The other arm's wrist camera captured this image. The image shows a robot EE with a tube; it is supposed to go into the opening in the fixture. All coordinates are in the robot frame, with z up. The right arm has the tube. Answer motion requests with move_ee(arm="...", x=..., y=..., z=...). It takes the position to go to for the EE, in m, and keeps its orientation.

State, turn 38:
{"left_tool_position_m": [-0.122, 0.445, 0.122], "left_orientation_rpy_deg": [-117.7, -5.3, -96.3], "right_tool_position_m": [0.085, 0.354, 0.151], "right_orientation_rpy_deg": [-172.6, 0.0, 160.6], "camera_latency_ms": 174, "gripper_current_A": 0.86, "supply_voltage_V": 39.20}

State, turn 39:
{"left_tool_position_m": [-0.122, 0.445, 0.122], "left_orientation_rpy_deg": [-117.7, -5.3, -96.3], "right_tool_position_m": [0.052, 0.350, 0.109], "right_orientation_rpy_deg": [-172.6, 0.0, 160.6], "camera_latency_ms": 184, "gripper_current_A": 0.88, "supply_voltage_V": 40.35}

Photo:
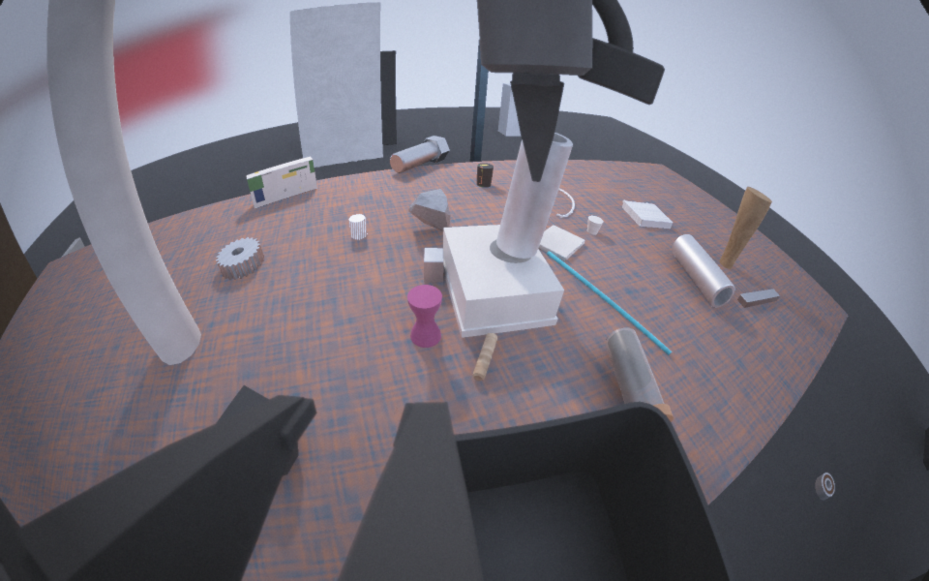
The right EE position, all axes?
[0.052, 0.350, 0.109]
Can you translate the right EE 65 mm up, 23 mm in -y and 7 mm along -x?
move_ee(arm="right", x=0.045, y=0.327, z=0.174)
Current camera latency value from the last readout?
184 ms
